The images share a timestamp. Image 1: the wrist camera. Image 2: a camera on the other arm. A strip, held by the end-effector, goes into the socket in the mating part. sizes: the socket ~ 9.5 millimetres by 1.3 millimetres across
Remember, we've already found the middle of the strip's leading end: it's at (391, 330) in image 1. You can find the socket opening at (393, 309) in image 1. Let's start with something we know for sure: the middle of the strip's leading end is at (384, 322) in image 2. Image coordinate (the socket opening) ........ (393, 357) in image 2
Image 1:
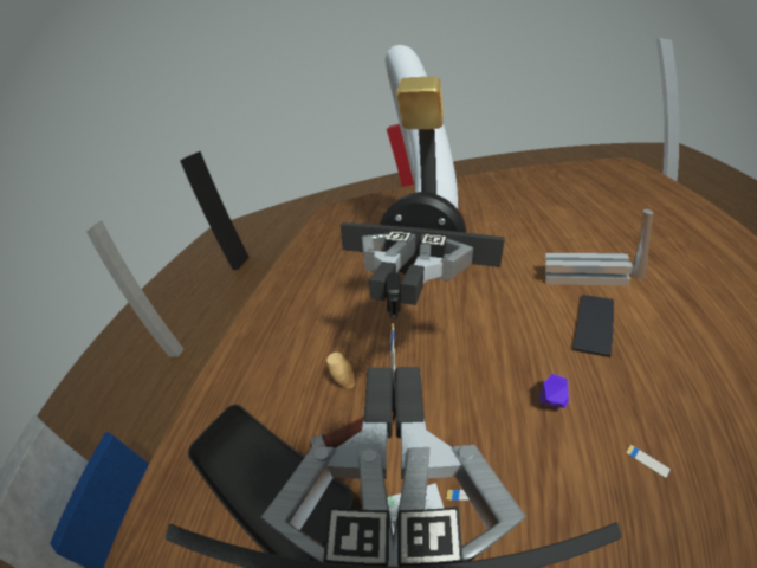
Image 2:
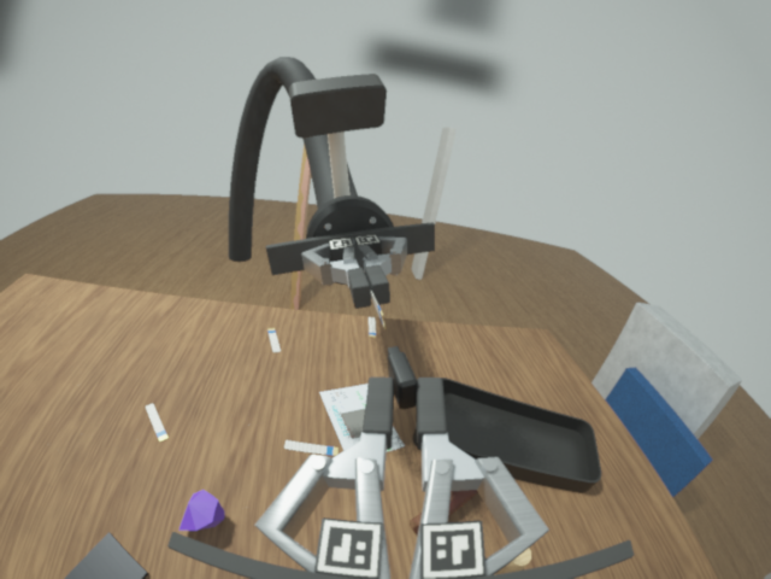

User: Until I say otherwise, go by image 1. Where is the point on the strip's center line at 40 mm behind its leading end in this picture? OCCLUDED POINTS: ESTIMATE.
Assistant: (394, 404)
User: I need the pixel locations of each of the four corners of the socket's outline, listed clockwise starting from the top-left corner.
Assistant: (392, 302), (395, 302), (395, 315), (392, 315)
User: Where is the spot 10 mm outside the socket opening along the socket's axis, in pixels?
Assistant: (394, 321)
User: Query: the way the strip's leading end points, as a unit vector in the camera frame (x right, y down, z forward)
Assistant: [0.01, -0.61, 0.79]
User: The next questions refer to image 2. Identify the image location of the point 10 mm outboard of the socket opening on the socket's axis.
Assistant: (387, 344)
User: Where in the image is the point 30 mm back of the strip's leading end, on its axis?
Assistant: (371, 295)
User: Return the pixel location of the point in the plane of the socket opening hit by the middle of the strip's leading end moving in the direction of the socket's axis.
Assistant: (395, 349)
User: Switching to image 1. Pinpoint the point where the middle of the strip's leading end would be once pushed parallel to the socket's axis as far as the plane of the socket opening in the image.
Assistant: (391, 302)
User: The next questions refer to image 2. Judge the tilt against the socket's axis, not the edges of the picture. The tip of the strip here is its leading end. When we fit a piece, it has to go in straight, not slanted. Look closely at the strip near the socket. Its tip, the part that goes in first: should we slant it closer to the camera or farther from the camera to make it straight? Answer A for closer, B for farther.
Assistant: B
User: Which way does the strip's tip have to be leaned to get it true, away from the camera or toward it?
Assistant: Away
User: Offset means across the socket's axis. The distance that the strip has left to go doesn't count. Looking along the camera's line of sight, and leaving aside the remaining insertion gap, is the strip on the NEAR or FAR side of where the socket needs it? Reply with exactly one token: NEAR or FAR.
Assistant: NEAR
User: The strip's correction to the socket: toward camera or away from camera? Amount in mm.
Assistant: Away from camera, 4.2 mm.
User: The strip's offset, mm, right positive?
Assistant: 2.3 mm
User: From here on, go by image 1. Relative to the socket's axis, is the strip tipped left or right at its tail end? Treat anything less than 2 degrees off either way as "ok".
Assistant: ok
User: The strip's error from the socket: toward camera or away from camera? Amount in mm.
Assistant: Toward camera, 4.7 mm.
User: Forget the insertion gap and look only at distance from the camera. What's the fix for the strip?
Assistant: Move it away from the camera.
